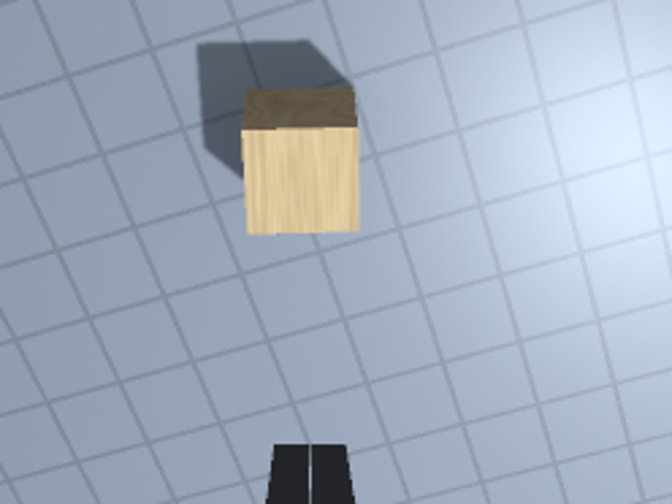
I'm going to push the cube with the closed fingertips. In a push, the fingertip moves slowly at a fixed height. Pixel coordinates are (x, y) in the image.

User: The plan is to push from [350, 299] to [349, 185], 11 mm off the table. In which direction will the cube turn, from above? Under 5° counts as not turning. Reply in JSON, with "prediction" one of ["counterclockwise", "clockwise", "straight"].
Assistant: {"prediction": "counterclockwise"}
